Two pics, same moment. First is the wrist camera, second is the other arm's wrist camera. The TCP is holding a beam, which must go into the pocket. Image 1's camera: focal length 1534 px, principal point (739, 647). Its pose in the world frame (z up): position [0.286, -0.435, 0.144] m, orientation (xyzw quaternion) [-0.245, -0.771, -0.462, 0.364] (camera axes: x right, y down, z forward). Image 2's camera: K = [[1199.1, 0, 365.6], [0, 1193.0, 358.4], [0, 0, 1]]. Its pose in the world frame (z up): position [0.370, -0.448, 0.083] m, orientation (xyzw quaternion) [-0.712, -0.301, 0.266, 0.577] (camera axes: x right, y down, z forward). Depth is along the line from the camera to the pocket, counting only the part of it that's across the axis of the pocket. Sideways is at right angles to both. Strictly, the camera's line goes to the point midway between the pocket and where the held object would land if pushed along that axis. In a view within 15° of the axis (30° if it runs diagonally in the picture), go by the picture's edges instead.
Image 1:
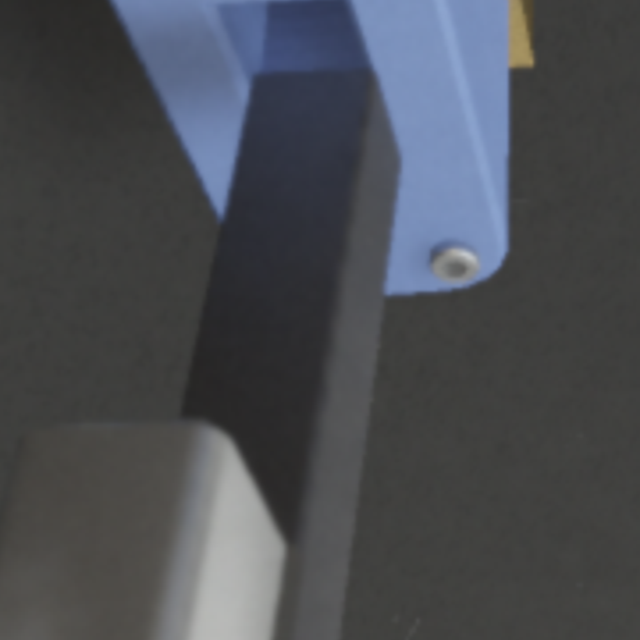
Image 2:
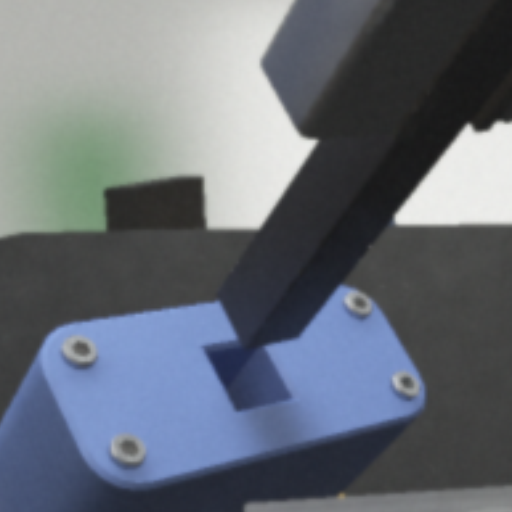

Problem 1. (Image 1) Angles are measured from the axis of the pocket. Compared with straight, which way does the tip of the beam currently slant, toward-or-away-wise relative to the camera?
Away from the camera
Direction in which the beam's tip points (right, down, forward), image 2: [-0.46, 0.51, 0.72]
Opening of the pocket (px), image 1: (297, 58)
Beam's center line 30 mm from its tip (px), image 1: (280, 409)
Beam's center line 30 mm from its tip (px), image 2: (352, 185)
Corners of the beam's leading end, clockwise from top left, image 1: (249, 72), (375, 67), (404, 166), (286, 171)
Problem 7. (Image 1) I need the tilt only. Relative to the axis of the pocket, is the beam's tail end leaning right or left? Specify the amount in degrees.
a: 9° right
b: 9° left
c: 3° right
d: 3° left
d
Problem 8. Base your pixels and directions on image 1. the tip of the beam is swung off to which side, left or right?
right
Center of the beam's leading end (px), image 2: (258, 315)
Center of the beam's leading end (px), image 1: (329, 121)
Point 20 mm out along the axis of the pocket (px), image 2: (313, 293)
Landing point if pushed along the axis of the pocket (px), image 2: (229, 353)
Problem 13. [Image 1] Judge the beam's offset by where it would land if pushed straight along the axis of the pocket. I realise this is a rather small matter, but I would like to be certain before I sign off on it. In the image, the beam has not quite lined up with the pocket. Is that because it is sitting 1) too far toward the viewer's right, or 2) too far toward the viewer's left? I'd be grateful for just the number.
1
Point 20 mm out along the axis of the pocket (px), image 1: (279, 237)
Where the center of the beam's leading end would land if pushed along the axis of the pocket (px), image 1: (336, 35)
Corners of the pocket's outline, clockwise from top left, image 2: (207, 349), (264, 339), (295, 396), (238, 409)
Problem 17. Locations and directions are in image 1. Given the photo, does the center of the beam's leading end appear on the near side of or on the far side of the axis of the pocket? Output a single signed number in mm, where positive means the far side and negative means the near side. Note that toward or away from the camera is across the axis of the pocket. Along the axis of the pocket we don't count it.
-3.3
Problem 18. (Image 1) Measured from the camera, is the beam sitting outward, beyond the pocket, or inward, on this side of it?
Inward
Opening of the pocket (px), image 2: (252, 373)
